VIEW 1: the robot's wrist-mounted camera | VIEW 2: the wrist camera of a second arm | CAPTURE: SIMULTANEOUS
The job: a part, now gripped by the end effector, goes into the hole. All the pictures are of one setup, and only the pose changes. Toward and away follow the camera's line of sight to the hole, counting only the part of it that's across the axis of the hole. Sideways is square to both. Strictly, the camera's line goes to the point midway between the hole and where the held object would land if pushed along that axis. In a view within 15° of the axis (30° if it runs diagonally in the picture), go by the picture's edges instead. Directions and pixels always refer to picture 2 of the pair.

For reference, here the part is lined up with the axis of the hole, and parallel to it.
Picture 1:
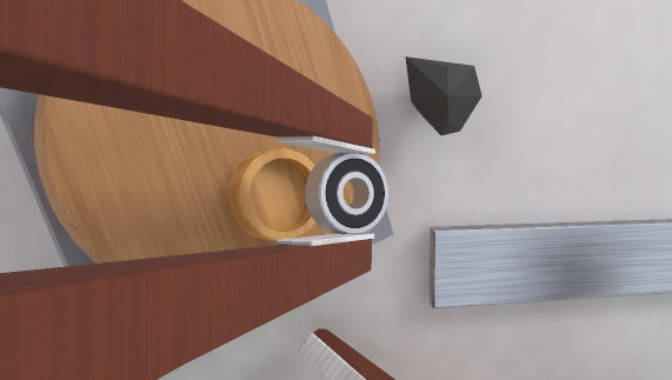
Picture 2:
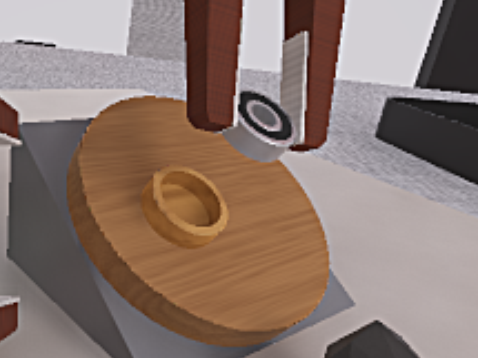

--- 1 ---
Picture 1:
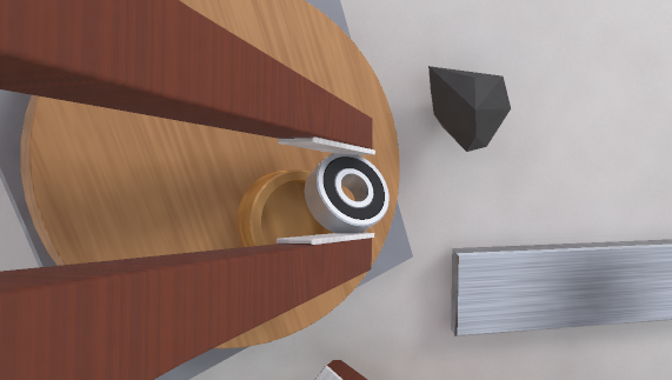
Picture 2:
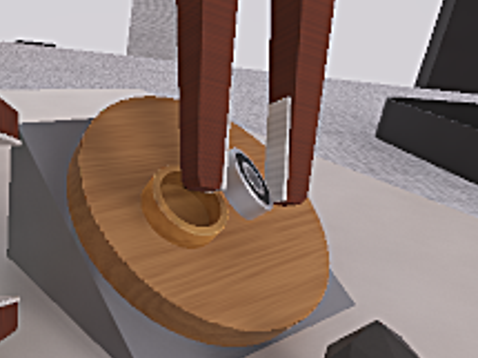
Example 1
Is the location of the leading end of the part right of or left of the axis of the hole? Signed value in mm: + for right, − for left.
+6

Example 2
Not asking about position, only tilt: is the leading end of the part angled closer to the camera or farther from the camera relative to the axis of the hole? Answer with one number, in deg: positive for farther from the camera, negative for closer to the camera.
-18
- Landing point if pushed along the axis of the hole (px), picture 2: [210, 213]
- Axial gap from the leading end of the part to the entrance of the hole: 10 mm

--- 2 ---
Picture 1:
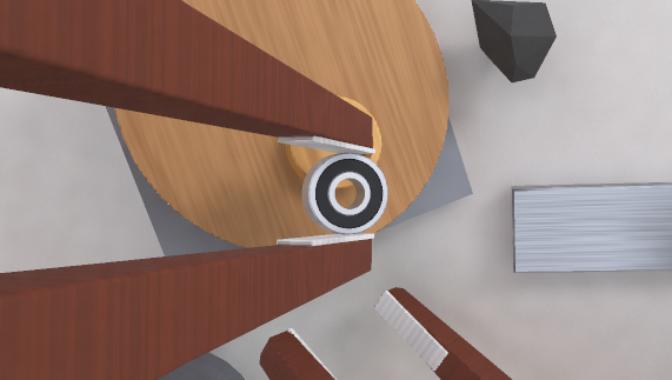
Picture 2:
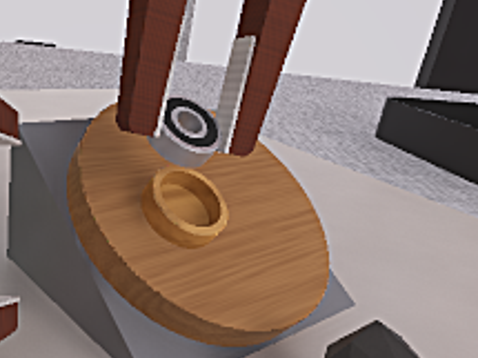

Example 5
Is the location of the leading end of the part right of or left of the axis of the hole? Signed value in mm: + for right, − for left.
-12

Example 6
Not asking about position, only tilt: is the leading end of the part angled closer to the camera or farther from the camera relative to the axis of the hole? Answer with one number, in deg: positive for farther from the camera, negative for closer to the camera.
+2
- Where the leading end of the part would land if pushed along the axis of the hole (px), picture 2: [145, 180]
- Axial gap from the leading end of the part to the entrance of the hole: 16 mm

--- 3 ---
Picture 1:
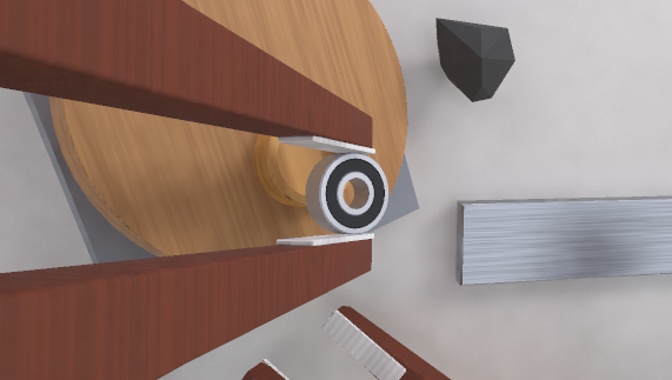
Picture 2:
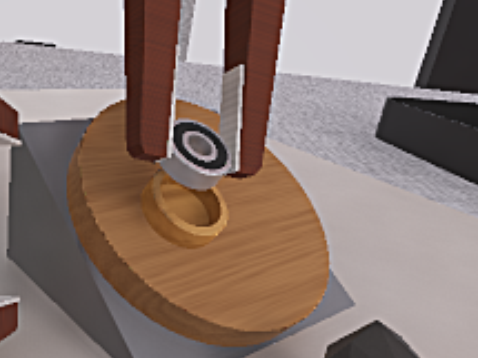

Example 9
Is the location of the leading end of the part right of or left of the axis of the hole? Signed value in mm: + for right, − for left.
-7

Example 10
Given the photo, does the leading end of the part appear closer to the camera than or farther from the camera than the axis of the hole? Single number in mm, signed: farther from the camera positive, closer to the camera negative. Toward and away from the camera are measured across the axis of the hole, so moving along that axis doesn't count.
-5
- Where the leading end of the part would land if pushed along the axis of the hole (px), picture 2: [163, 192]
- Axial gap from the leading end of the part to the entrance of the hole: 12 mm

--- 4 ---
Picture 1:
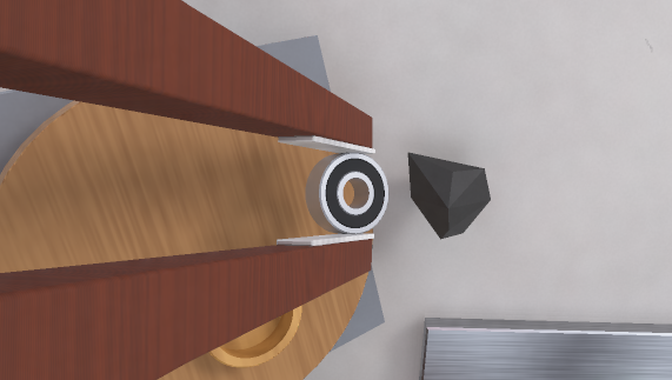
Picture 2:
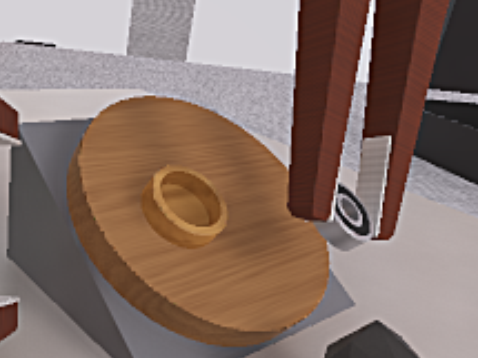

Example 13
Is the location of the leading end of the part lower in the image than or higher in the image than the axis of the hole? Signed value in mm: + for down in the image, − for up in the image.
+28

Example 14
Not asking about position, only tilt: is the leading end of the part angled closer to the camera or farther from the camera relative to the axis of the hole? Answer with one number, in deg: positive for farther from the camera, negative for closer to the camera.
-4

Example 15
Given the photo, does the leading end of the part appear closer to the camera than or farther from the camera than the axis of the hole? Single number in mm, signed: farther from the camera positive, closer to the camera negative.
+16
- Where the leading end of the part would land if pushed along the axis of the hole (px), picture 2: [295, 248]
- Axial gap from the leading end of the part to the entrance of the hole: 13 mm
